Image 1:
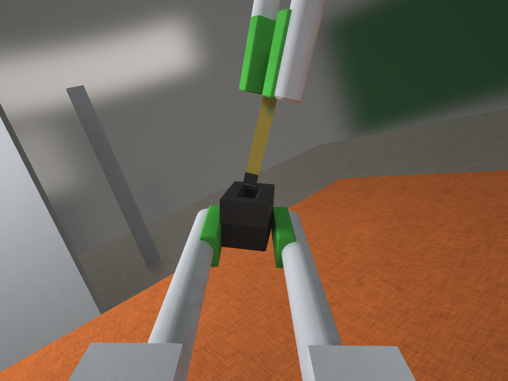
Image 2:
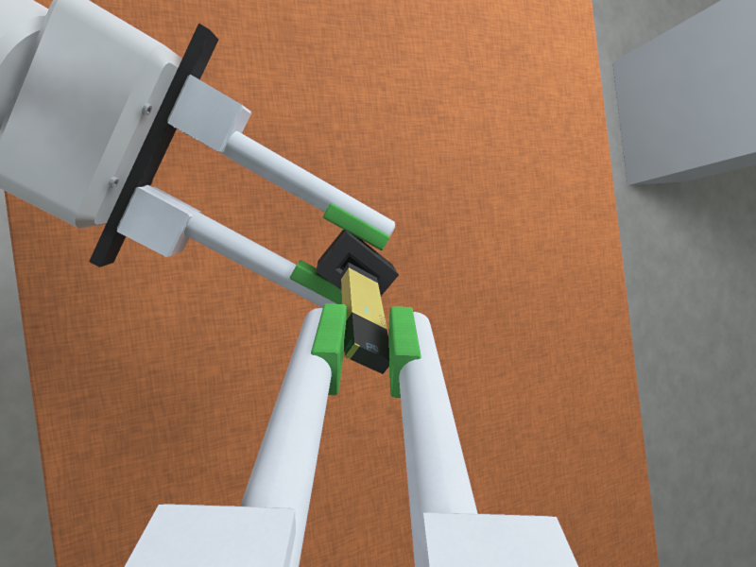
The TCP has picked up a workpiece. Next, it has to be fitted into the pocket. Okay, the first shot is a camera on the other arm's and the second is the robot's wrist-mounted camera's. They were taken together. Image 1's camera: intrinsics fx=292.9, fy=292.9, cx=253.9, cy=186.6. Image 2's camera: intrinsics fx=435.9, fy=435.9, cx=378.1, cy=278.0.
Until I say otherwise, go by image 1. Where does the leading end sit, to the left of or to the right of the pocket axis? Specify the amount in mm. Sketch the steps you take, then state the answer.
Leading end at (249, 182), pocket at (249, 191)
Gap along the axis ≈ 4.7 mm
Pushed straight in, it lands at (249, 191)
Its miss has a component of 0.4 px to the left
Scale that way ≈ 2.03 px/mm
Offset = 0.4 / 2.03 = 0.2 mm
Answer: left, 0.2 mm

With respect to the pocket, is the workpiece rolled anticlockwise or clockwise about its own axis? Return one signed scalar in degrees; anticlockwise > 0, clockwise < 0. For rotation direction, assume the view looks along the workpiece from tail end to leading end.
+8

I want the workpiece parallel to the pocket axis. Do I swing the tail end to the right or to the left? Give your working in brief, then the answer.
Leading end at (249, 182)
30 mm back along its center line: (264, 121)
If it were straight, that would be at (251, 119)
The difference has a component of 12.8 px to the right
At about 2.16 px/mm, that's 12.8 / 2.16 = 5.9 mm
Its tail end leans asin(5.9 / 30) = 11° that way, so its leading end points to the left
Answer: left

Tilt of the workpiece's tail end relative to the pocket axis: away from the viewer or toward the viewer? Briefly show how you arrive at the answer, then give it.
If it were straight, the workpiece would be seen about 73° from end-on
It's seen about 80° from end-on
Its tail end leans 80 - 73 = 7° away from the viewer, so its leading end points toward the viewer
Answer: away

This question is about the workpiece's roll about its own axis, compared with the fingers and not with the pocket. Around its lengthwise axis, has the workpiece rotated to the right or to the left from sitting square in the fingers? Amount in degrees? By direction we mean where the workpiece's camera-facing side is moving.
left, 30°

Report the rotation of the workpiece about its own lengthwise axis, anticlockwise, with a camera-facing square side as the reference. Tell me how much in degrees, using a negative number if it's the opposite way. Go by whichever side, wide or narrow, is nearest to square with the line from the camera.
+1

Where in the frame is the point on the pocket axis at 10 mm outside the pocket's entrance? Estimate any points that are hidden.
(250, 171)

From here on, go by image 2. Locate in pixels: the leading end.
(359, 275)

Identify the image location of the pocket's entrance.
(358, 273)

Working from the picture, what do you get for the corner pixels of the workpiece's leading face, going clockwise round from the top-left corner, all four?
(348, 262), (376, 277), (369, 288), (341, 273)

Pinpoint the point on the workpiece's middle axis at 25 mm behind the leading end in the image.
(362, 304)

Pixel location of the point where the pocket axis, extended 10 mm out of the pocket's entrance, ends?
(359, 278)

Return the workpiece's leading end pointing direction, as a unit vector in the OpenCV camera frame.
[-0.09, -0.46, 0.88]

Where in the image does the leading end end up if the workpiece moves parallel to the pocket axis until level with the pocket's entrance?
(358, 272)
